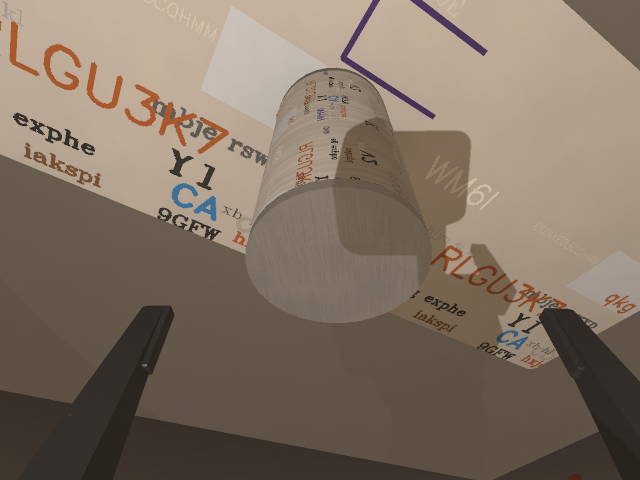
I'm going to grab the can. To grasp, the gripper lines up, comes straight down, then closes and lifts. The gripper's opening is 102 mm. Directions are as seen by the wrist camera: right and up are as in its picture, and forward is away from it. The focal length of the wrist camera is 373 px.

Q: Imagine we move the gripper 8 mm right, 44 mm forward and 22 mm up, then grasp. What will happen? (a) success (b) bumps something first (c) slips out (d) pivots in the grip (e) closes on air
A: a

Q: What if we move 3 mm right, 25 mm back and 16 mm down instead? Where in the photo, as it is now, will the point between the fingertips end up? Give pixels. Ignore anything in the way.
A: [384, 411]

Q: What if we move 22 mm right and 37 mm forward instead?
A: [404, 293]

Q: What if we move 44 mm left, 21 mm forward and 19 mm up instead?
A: [218, 242]

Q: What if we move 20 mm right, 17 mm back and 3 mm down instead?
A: [450, 337]
